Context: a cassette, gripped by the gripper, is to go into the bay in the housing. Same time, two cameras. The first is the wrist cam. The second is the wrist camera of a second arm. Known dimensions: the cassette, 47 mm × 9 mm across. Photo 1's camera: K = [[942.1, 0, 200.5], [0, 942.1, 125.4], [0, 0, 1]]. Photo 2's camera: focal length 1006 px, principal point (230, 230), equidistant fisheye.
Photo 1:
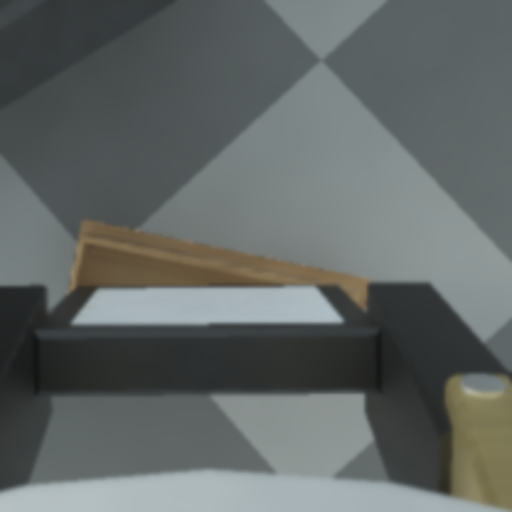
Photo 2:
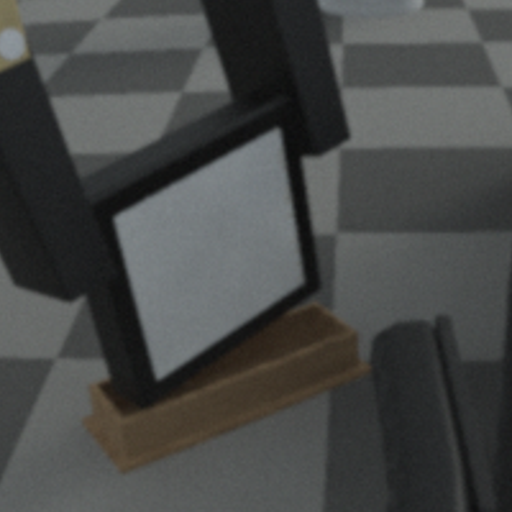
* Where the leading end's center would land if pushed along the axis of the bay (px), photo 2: (224, 356)
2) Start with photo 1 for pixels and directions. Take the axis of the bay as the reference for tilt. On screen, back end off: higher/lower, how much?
Lower, 2°
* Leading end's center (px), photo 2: (223, 342)
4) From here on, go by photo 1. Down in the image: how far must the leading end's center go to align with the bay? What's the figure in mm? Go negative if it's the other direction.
-0.6
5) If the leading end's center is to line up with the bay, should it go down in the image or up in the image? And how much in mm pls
0.6 mm up
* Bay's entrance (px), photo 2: (226, 357)
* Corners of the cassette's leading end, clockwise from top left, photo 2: (122, 394), (291, 282), (316, 293), (144, 409)
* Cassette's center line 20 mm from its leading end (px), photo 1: (207, 329)
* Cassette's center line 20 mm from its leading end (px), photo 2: (204, 255)
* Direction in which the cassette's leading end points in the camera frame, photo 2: [0.17, 0.86, 0.48]
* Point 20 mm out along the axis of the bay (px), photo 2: (219, 267)
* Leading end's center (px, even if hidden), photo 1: (207, 309)
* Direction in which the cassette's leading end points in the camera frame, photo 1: [0.00, 0.03, 1.00]
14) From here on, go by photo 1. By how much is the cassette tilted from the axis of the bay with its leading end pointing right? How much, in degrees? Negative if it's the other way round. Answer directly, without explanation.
-7
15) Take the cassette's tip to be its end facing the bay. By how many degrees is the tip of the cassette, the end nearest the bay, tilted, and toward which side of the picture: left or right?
7° to the left
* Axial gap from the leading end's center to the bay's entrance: 3.3 mm
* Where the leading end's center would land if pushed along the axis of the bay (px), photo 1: (209, 306)
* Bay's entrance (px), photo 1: (208, 303)
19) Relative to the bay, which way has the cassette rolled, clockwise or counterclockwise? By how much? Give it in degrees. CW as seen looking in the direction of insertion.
12° counterclockwise
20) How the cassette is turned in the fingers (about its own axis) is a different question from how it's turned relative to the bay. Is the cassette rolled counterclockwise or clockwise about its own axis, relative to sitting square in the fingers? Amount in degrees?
0°
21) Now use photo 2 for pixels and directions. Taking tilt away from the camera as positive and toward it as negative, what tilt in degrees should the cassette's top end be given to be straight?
+3°
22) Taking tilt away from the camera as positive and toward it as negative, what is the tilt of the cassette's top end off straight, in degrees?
-3°
